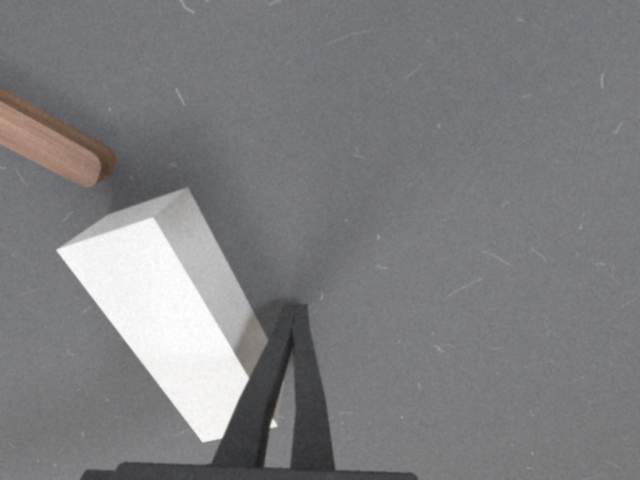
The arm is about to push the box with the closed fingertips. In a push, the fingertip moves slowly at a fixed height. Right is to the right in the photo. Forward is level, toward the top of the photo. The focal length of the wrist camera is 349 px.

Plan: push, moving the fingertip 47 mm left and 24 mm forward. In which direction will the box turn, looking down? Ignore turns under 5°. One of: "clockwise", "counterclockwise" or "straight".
counterclockwise
